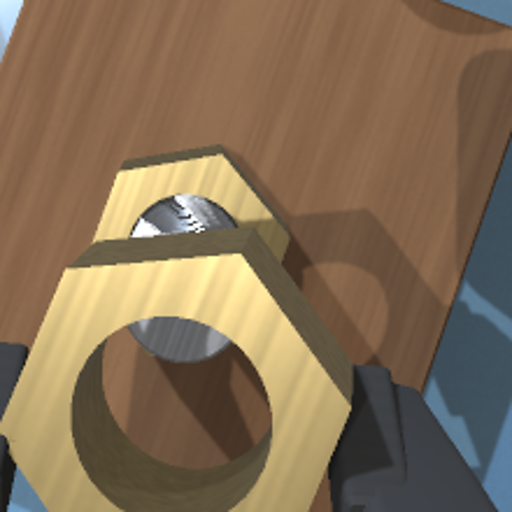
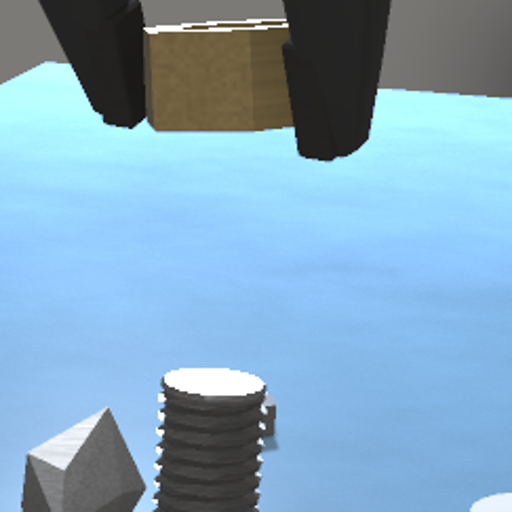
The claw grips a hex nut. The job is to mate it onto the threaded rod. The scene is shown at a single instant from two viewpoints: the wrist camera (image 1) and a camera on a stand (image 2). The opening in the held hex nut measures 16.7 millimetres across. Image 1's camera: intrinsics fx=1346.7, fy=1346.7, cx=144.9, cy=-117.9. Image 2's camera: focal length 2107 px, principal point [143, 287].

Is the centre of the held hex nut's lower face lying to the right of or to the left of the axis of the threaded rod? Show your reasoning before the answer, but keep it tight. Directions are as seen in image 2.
Leading end at [241, 122], threaded rod at [213, 381]
Gap along the axis ≈ 37.6 mm
Pushed straight on, it lands at [224, 380]
Its miss has a component of 10.4 px right
Scale that way ≈ 6.92 px/mm
Offset = 10.4 / 6.92 = 1.5 mm
So: right
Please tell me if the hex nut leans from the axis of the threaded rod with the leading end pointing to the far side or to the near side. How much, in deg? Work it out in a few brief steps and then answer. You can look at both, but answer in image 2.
If it were straight, the hex nut would be seen about 81° from end-on
It's seen about 85° from end-on
Its rear end leans 85 - 81 = 4° to the far side, so its leading end points to the near side
So: near side, 4 degrees
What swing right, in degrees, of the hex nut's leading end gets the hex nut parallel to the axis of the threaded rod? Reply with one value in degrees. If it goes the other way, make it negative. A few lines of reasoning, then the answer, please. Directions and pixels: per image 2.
Leading end at [241, 122]
10 mm back along its center line: [238, 51]
If it were straight, that would be at [245, 51]
The difference has a component of 7.7 px left
At about 7.16 px/mm, that's 7.7 / 7.16 = 1.1 mm
Its rear end leans asin(1.1 / 10) = 6° that way, so its leading end points right
So: -6
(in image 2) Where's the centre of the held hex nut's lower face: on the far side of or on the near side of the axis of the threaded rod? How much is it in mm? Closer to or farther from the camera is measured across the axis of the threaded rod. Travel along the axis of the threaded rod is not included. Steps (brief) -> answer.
Image 2: leading end at [241, 122], threaded rod at [213, 381]
Image 1: leading end at [191, 374], threaded rod at [184, 298]
Let g be the gap along the axis, d the offset away from image 2's camera, and s the offset to the right in image 2
s ≈ 1.5 mm
In image 2 it looks 36.4 mm out along the axis: 0.96 g + 0.27 d = 36.4
In image 1 it looks 6.7 mm out along the axis: 0.21 g - 0.83 d - 0.52 s = 6.7
Solving: g = 37.8 mm, d = 0.5 mm
So: far side, 0.5 mm
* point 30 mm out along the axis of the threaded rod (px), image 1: [181, 367]
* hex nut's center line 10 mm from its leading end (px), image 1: [176, 407]
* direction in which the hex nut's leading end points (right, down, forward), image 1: [0.16, 0.08, 0.98]
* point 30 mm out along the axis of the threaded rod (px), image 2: [226, 176]
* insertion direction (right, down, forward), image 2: [-0.05, 0.97, 0.23]
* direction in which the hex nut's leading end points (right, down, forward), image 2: [0.05, 0.99, 0.16]
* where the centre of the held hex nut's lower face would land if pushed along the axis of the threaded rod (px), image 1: [192, 287]
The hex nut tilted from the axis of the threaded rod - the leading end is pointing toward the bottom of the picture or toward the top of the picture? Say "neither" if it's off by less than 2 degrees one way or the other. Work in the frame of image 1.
neither
